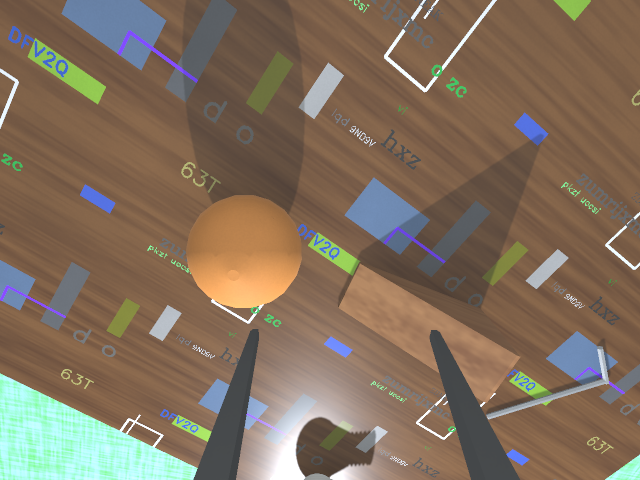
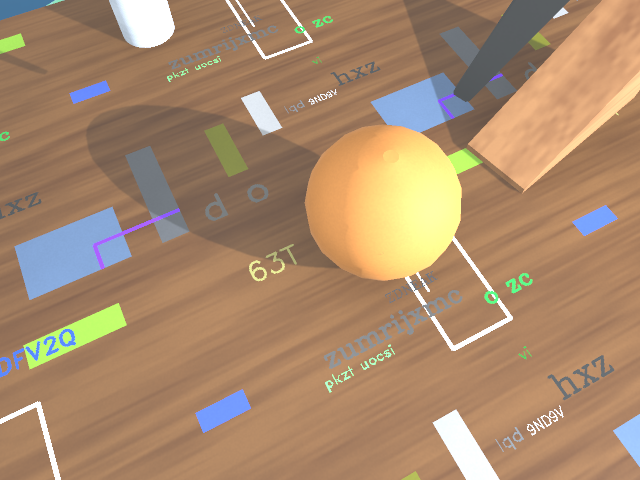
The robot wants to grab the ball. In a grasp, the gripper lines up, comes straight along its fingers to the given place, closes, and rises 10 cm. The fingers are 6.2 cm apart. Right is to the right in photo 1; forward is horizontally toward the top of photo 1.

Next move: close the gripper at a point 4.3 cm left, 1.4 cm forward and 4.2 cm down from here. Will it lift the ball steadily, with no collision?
Yes.
